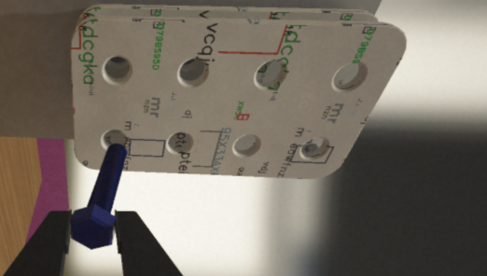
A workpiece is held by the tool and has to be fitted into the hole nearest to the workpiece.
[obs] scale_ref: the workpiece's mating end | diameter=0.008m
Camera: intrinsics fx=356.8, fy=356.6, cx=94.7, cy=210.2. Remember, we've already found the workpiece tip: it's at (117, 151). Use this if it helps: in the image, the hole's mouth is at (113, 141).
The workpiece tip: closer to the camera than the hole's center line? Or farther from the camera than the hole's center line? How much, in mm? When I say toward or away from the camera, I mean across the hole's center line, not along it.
0 mm

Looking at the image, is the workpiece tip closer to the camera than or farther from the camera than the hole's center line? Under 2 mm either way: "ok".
ok

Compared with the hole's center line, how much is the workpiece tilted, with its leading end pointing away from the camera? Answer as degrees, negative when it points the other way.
0

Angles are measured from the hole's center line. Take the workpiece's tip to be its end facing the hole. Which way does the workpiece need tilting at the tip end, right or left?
Left

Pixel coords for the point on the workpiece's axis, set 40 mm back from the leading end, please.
(94, 223)

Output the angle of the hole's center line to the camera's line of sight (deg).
31°

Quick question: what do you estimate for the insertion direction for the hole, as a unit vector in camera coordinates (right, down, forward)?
[0.07, -0.67, 0.74]

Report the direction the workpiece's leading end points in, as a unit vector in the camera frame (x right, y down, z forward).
[0.21, -0.65, 0.73]

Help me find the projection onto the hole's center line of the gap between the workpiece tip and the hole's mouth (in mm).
7 mm

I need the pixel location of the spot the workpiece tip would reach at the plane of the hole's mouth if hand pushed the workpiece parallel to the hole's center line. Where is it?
(117, 142)

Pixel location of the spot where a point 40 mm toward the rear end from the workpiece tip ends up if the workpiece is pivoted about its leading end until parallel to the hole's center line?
(114, 225)

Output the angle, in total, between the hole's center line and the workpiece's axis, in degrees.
8°
